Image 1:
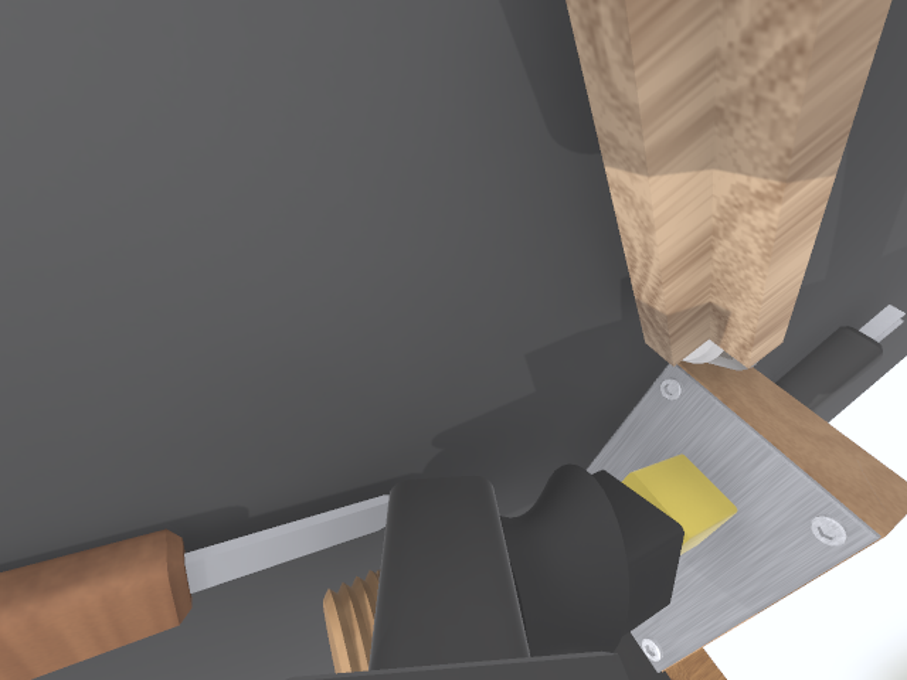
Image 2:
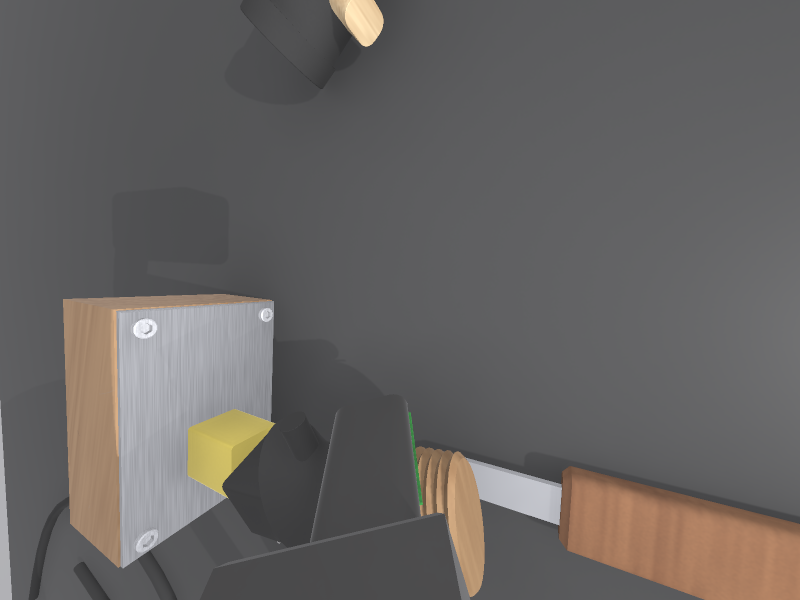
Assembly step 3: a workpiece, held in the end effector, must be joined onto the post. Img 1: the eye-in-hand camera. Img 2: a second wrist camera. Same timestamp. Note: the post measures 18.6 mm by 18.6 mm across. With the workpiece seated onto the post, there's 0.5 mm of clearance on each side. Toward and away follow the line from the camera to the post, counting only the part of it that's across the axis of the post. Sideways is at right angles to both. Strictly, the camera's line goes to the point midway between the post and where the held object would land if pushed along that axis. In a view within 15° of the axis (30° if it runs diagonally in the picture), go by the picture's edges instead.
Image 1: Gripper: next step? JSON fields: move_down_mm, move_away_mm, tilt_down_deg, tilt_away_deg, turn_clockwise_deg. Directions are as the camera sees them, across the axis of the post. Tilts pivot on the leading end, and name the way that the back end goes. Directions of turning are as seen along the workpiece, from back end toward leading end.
{"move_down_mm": -1.5, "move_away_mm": 3.1, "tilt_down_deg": -2, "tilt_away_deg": -10, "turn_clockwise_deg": 22}

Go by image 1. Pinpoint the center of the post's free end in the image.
[638, 523]

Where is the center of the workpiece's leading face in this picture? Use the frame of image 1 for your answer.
[633, 533]

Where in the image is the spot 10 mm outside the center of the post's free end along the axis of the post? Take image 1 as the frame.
[613, 535]

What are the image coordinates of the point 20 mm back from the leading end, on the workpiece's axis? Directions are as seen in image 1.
[569, 569]

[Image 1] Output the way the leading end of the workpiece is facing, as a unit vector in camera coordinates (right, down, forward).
[0.88, -0.19, 0.43]

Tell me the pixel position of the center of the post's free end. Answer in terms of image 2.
[256, 459]

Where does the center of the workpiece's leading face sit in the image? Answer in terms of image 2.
[264, 476]

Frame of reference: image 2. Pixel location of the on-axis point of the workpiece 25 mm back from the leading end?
[323, 490]

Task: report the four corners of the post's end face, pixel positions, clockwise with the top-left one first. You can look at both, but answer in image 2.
[231, 447], [277, 422], [276, 469], [230, 502]

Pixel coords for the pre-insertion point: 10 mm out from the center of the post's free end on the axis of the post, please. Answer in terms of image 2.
[277, 468]

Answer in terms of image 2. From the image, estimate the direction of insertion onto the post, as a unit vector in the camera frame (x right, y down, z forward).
[-0.90, -0.09, 0.42]

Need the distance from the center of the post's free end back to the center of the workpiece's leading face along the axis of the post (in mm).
6.7

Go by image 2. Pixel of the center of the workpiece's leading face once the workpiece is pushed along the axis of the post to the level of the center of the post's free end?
[250, 470]

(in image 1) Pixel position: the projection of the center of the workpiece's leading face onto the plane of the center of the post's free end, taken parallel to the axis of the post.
[650, 525]
